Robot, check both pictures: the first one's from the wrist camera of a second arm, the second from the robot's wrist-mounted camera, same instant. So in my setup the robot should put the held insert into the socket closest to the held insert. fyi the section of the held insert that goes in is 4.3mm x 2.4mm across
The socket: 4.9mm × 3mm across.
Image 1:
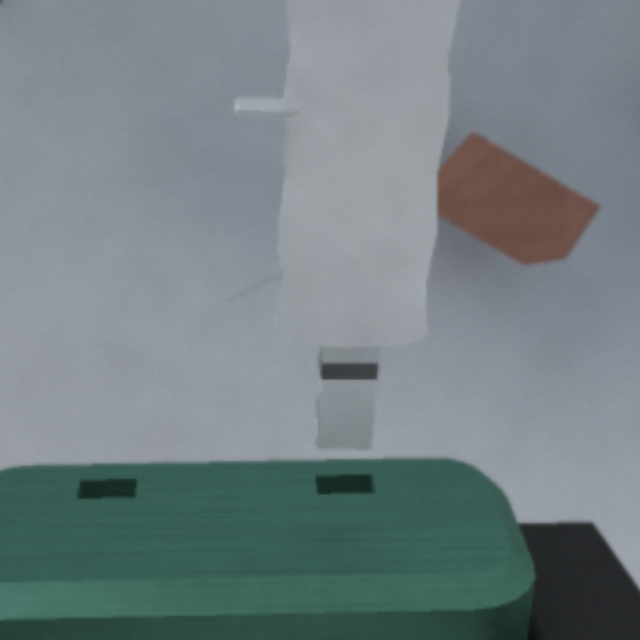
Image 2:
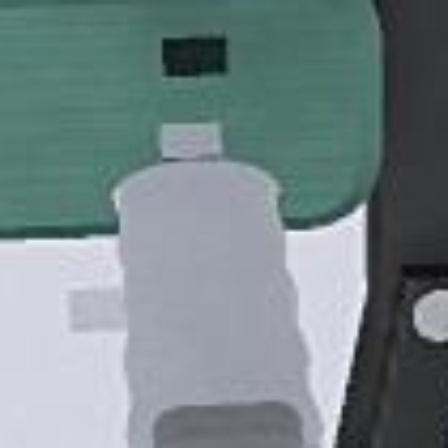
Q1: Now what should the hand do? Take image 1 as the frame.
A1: Shift the held insert 4.0 mm further from the camera. Then slide it straight in.
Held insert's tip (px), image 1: [343, 442]
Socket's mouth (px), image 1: [344, 484]
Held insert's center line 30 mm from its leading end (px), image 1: [369, 57]
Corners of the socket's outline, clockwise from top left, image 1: [314, 475], [371, 474], [375, 492], [317, 494]
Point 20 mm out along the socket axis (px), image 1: [351, 260]
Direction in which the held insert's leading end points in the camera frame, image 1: [-0.02, 0.86, 0.51]
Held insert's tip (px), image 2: [189, 138]
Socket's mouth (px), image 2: [195, 56]
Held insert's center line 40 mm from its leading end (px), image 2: [221, 406]
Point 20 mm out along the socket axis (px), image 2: [201, 157]
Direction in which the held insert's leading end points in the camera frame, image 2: [-0.09, -0.51, 0.86]
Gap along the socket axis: 6.3 mm
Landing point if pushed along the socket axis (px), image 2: [188, 107]
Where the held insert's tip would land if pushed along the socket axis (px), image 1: [340, 509]

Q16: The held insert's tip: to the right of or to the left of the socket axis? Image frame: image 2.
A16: Left

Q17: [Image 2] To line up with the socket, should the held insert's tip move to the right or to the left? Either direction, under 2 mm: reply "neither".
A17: neither
